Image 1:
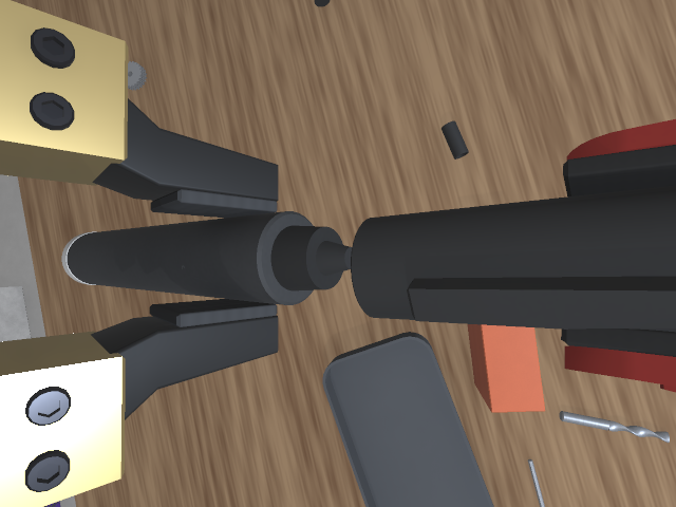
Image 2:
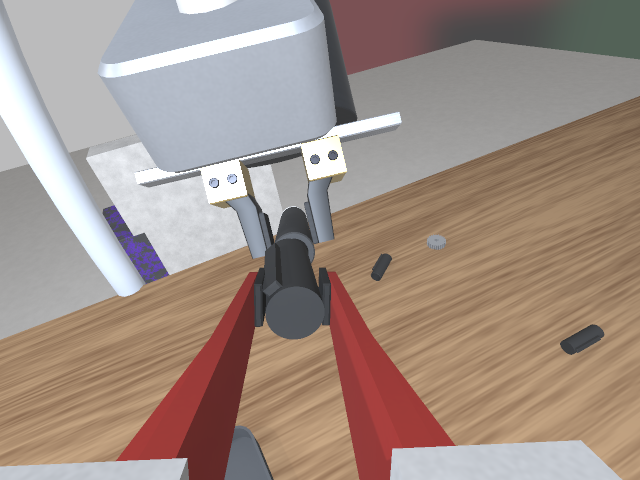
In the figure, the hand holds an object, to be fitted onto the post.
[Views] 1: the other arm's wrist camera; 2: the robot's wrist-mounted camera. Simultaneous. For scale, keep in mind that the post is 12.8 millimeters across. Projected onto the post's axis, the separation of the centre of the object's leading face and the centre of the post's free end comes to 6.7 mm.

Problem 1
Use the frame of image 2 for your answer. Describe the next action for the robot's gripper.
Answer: Tilt the object's tail end 3° left and 5° toward the camera, pivoting on its leading end. Shift the object 2 mm right and 3 mm away from the camera. Then guide it straight on.
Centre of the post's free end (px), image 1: (350, 258)
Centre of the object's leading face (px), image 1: (373, 267)
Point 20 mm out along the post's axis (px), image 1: (468, 257)
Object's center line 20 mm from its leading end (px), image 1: (517, 263)
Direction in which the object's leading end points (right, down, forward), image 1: [-0.86, 0.04, 0.51]
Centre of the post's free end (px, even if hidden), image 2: (294, 261)
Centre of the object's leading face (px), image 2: (288, 257)
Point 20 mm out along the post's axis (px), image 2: (294, 276)
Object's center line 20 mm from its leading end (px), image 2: (290, 278)
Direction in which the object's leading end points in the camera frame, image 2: [-0.13, -0.29, 0.95]
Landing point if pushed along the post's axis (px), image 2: (288, 253)
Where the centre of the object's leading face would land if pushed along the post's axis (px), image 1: (338, 266)
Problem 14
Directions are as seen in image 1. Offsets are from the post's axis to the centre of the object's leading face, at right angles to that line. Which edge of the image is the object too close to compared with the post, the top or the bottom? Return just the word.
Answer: bottom
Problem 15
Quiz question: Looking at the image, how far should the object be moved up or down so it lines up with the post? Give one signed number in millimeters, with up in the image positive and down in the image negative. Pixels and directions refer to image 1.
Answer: +2 mm
